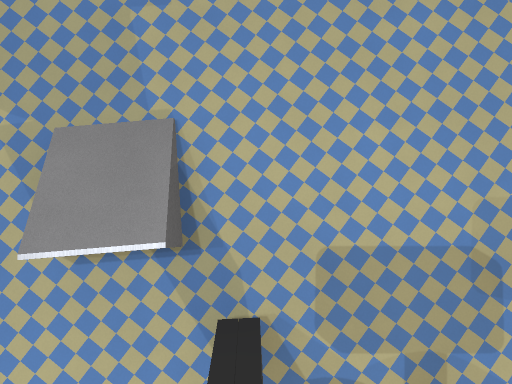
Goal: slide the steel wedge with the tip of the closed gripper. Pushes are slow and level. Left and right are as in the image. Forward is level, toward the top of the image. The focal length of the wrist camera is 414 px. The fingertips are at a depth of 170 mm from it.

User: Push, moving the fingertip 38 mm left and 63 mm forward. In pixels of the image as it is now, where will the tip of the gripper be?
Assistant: [153, 189]

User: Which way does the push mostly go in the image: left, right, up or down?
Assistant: up

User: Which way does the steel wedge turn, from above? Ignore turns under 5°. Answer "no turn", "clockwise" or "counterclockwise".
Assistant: counterclockwise
